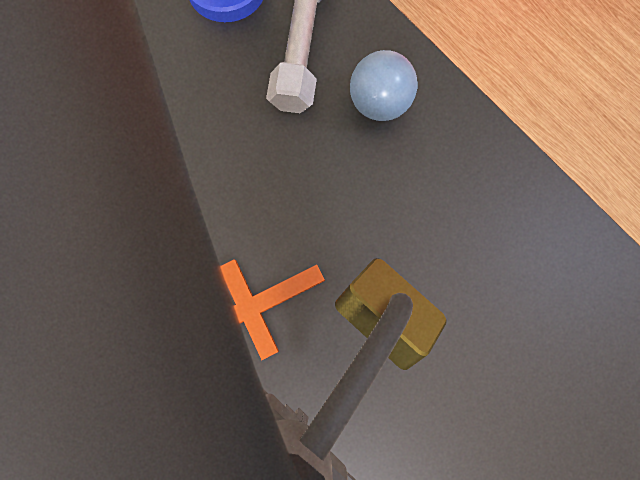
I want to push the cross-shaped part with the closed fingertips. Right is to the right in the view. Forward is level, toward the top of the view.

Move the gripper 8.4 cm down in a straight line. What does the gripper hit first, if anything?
The table
